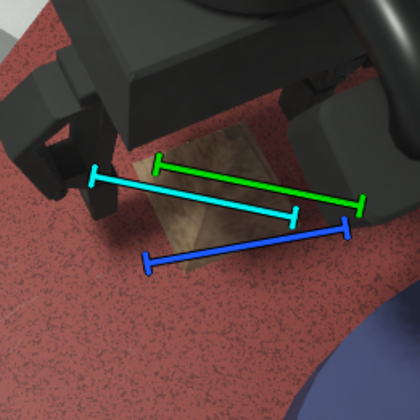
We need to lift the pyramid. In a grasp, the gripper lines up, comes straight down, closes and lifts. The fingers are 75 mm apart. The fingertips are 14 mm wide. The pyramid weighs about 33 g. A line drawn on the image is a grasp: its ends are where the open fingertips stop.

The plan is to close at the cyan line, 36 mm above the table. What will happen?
It slips out of the fingers as they lift.
